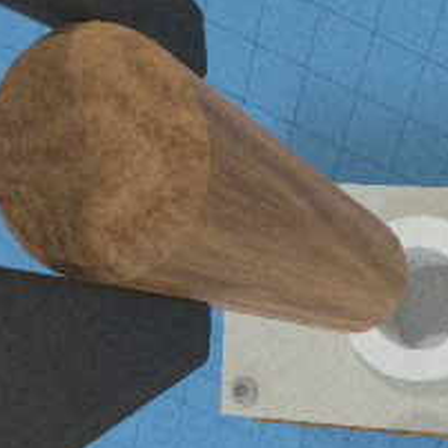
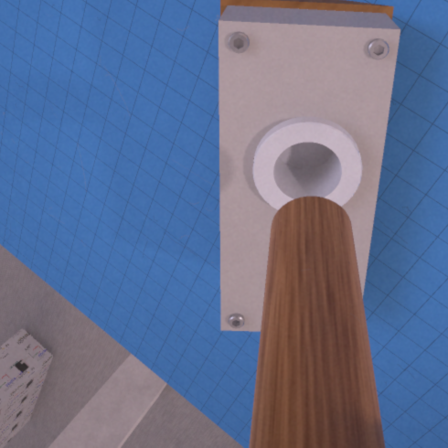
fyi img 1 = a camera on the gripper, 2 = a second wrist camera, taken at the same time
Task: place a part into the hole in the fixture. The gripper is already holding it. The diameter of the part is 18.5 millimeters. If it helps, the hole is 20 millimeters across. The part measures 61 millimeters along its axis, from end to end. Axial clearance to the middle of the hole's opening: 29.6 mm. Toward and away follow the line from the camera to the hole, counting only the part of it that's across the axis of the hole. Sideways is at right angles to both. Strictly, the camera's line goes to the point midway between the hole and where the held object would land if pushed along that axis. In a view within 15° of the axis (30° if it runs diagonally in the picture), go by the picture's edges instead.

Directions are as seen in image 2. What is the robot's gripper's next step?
Move the part 3.5 mm farther from the camera. Then push it straight in.
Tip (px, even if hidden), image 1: (352, 274)
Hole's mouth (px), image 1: (417, 298)
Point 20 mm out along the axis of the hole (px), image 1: (390, 281)
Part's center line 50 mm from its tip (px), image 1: (169, 190)
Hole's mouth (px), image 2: (307, 172)
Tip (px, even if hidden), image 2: (311, 227)
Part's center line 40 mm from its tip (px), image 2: (315, 394)
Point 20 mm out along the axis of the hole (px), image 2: (310, 214)
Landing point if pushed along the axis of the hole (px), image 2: (306, 162)
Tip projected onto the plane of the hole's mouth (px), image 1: (400, 300)
